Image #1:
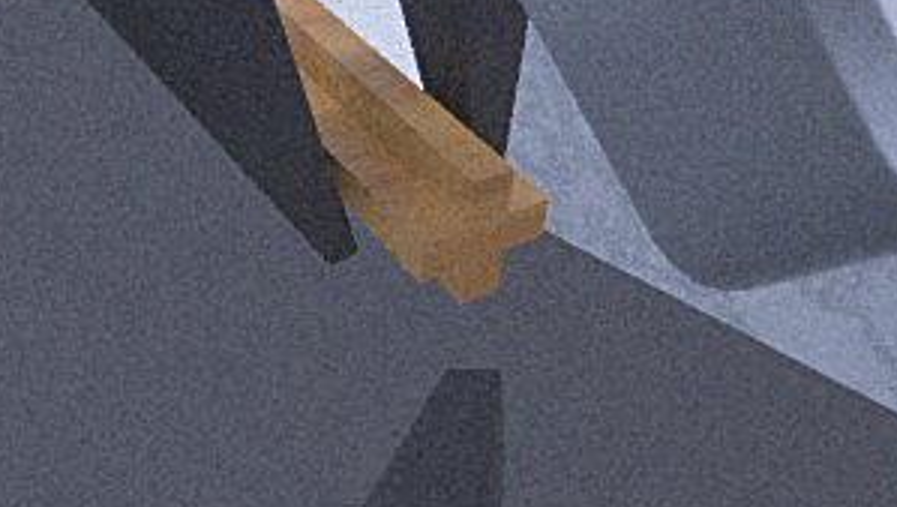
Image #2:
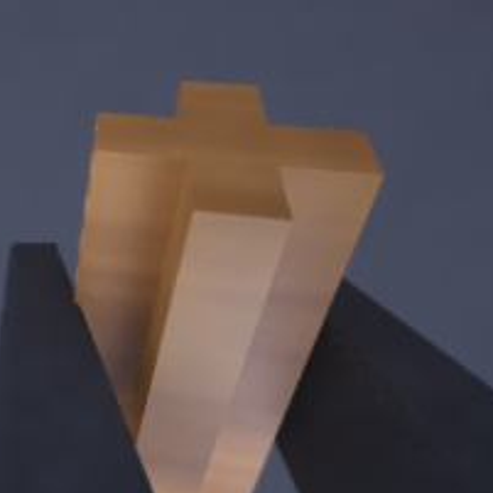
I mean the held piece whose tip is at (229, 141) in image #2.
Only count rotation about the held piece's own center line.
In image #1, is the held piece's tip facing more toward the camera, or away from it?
toward

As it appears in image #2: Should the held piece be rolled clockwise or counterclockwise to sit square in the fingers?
counterclockwise

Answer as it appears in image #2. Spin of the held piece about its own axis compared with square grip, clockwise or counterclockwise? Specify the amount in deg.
clockwise, 16.1°

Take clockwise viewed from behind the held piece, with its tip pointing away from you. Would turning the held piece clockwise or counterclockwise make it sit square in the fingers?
clockwise
